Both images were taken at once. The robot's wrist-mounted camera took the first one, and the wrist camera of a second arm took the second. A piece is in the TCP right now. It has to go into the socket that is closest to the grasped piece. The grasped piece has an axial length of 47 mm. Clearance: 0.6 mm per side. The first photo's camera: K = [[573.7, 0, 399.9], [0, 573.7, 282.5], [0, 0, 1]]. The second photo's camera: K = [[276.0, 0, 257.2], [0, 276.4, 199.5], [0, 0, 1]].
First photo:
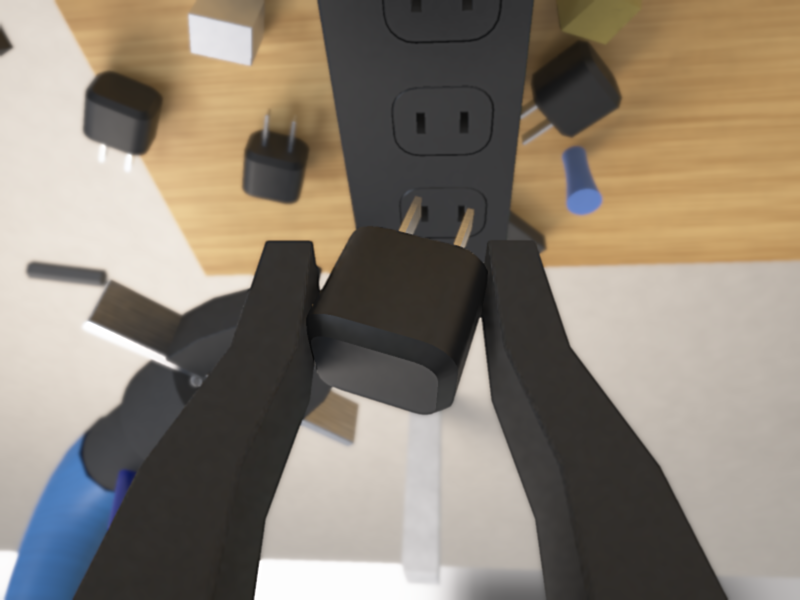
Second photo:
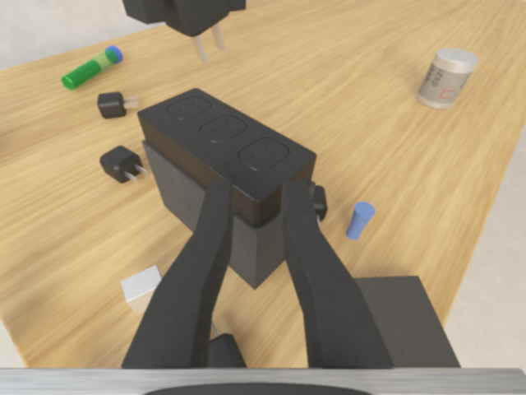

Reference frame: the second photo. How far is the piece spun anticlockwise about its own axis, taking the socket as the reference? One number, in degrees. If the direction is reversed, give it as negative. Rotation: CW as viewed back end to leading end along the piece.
-3

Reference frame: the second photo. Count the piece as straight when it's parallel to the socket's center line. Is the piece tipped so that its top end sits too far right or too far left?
left

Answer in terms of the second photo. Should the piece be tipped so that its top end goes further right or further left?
right

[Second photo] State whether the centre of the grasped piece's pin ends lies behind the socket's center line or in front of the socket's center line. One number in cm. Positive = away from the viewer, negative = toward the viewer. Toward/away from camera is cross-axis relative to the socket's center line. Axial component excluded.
0.5

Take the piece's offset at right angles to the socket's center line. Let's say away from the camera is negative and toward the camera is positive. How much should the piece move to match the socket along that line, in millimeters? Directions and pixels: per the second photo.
+5 mm

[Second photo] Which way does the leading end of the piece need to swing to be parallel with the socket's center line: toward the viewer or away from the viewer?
Toward

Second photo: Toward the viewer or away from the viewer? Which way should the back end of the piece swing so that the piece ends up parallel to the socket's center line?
Away

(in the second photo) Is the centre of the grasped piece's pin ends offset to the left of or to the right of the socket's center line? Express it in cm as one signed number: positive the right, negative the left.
-0.3

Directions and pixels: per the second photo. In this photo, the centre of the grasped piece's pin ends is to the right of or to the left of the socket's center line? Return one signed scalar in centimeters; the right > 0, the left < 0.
-0.3
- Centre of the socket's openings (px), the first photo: x=442, y=122
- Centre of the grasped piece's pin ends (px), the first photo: x=444, y=211
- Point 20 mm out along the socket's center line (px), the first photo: x=441, y=166
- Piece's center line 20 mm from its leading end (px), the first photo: x=418, y=273
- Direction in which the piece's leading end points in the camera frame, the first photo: [0.33, -0.74, 0.58]
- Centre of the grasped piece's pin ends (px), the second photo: x=212, y=54
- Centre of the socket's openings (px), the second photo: x=223, y=128
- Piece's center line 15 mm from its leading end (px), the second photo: x=203, y=26
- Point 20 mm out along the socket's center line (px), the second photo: x=220, y=99
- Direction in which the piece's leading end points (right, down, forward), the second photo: [0.16, 0.49, 0.86]
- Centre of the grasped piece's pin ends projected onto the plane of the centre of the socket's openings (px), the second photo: x=218, y=124
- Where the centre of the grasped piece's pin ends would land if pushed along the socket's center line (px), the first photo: x=445, y=107
